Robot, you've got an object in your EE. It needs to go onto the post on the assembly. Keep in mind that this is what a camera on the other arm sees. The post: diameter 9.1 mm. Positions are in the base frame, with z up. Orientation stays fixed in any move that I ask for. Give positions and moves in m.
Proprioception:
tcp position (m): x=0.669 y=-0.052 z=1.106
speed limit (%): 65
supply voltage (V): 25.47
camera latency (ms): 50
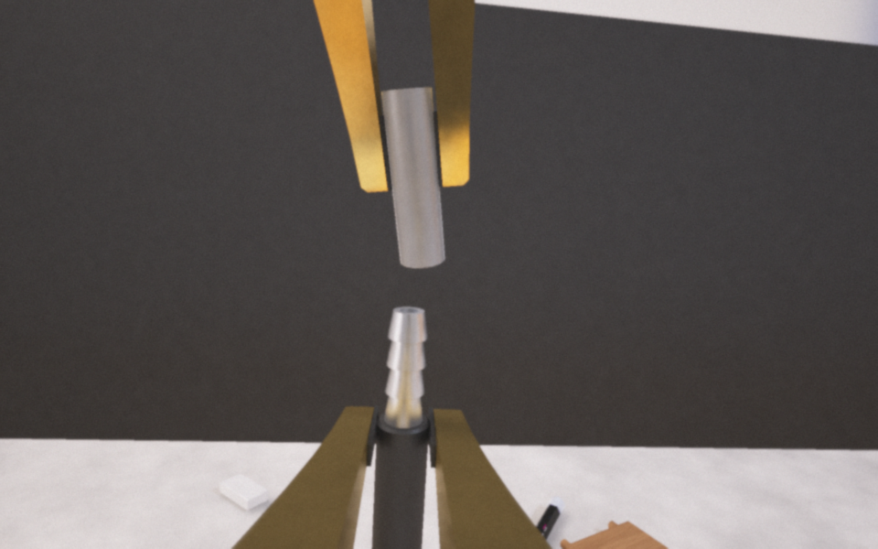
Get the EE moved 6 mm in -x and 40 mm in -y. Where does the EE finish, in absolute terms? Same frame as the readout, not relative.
x=0.663 y=-0.092 z=1.106
